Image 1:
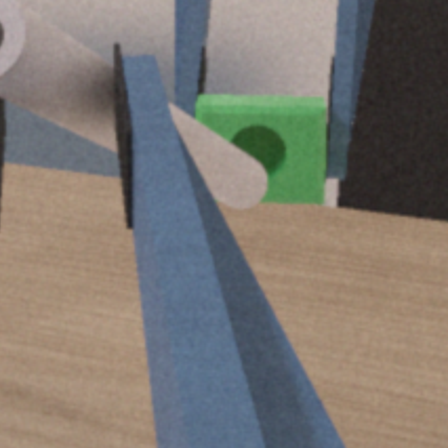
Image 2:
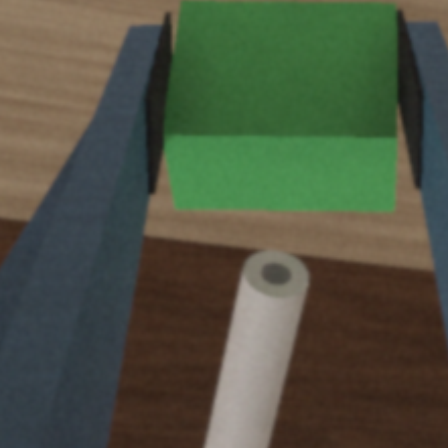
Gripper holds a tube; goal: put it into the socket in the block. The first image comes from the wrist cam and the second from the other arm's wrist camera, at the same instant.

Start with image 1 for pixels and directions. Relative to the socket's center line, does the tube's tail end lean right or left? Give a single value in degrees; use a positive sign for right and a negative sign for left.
-11.1
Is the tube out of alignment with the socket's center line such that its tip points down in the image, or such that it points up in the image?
Down
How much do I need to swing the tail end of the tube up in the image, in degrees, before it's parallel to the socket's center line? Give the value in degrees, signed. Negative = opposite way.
-17.8
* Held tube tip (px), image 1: (241, 182)
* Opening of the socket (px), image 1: (257, 153)
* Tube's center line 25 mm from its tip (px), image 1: (206, 162)
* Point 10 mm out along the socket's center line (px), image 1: (256, 163)
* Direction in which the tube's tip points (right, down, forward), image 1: [0.30, 0.24, 0.92]
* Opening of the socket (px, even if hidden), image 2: (284, 150)
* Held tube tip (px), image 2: (276, 273)
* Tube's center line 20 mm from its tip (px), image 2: (252, 377)
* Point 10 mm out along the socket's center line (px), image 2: (287, 196)
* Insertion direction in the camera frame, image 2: [0.01, -0.69, -0.72]
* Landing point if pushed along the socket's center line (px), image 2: (266, 151)
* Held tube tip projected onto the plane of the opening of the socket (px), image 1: (245, 152)
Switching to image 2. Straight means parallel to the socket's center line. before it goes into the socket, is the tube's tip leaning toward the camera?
no
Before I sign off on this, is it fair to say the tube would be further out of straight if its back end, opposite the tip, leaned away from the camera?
No
